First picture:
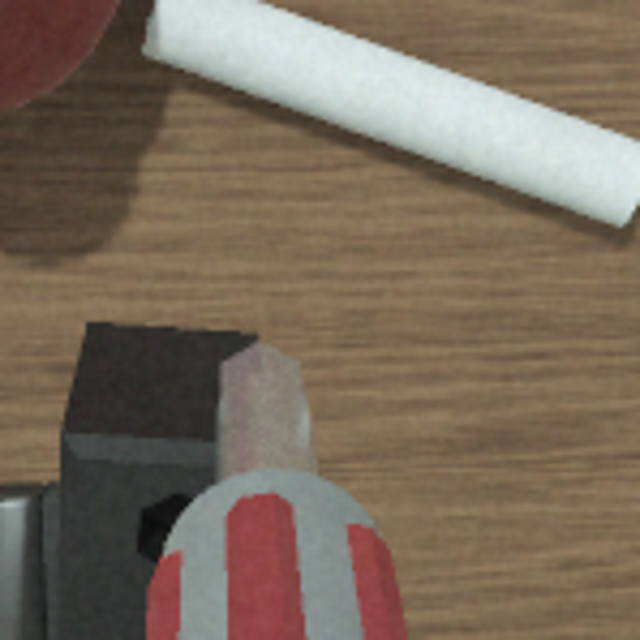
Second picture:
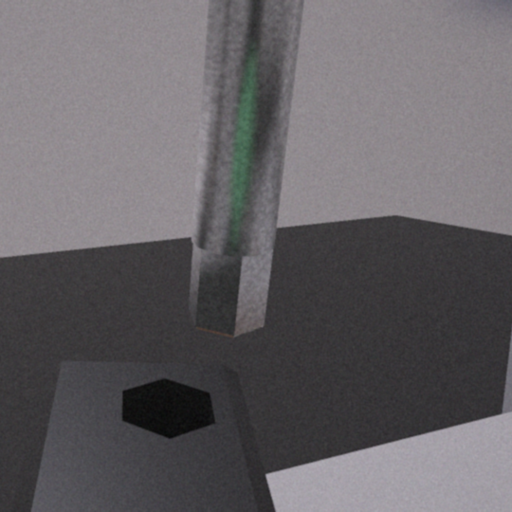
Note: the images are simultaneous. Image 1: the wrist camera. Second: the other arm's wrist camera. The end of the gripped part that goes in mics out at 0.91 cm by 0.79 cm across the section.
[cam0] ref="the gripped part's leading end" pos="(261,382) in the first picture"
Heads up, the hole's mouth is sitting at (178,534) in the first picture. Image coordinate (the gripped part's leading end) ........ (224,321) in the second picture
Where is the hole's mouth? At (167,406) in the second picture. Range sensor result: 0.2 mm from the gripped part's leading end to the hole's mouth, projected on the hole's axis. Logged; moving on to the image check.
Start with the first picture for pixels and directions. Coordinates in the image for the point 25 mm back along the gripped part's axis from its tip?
(267,477)

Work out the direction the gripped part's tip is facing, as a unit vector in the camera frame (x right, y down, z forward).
[-0.04, -0.51, 0.86]

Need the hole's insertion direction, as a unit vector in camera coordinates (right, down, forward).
[-0.02, -0.51, 0.86]

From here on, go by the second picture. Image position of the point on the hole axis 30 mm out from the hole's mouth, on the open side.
(181,74)

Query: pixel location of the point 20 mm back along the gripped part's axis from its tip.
(240,153)

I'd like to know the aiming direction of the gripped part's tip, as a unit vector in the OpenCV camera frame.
[-0.01, 0.93, 0.37]

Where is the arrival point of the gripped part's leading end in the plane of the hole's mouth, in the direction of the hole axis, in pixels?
(224,323)

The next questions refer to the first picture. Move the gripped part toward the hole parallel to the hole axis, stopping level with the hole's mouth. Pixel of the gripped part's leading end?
(261,382)

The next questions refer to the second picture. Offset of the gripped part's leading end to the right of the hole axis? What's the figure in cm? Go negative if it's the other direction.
+0.54

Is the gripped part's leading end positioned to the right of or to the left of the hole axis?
Right

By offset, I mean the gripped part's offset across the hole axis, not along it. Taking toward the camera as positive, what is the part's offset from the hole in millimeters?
-18.0 mm

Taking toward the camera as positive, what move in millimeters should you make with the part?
18.0 mm

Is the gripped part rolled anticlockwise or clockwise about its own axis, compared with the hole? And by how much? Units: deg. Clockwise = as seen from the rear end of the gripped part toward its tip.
5° anticlockwise

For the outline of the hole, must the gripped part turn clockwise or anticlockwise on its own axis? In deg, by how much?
5° clockwise

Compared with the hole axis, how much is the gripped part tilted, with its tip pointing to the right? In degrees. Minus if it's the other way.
-1
